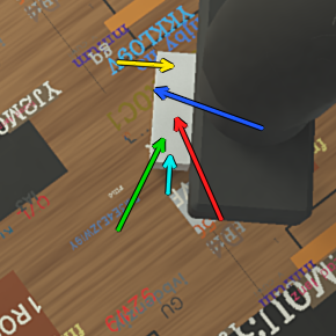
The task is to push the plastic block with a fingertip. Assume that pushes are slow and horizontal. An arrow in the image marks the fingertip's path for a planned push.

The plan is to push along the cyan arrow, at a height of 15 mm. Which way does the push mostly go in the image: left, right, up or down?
up

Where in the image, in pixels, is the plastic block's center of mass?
[172, 111]

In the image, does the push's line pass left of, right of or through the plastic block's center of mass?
Through it

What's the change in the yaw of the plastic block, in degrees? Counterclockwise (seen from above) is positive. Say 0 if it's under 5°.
0
